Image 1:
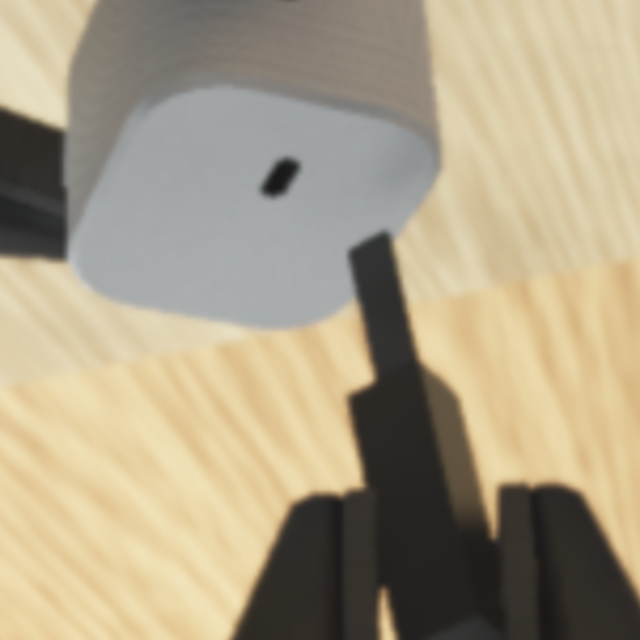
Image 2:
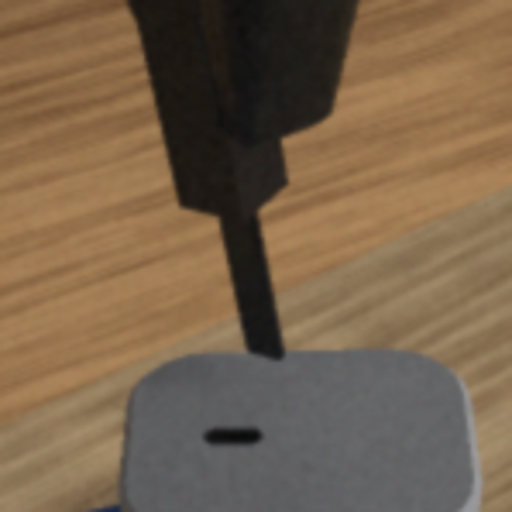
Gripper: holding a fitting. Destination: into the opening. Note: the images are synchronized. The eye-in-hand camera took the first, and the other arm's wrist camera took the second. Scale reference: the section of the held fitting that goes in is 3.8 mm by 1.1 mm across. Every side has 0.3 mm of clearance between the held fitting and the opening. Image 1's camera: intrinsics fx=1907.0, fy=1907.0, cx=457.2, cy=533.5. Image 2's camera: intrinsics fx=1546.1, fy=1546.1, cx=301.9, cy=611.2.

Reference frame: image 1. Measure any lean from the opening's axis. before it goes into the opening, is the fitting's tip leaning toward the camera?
no
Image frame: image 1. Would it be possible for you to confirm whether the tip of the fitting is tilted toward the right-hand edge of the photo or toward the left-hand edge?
It is tilted toward the left-hand edge.
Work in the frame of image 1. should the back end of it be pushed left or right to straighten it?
left
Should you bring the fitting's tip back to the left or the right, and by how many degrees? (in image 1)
The right, 5.1°
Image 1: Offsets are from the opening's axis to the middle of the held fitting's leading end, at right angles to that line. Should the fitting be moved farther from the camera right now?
No
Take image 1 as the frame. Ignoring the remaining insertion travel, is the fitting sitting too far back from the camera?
Yes.
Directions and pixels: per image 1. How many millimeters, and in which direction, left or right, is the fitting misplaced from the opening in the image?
6.0 mm, right
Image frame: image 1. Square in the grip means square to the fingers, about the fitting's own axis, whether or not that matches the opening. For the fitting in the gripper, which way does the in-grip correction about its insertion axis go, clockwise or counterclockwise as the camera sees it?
clockwise
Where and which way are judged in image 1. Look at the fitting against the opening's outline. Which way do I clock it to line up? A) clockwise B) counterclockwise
B
